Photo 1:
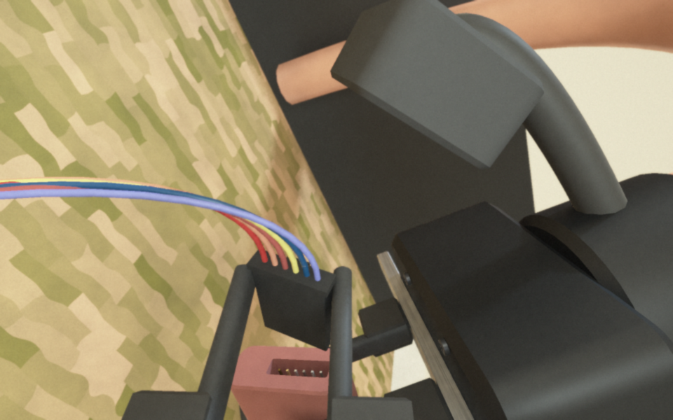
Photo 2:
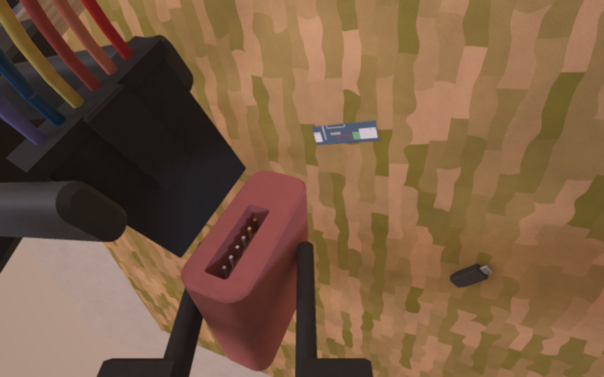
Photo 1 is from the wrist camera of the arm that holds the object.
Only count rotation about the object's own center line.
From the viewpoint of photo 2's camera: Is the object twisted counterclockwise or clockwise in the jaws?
Clockwise
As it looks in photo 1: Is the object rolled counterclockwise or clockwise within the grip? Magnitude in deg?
Clockwise, 22°
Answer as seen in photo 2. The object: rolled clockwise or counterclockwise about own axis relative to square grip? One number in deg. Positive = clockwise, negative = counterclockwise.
+22
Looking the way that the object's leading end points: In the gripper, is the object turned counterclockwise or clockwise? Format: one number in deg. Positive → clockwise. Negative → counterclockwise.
+22
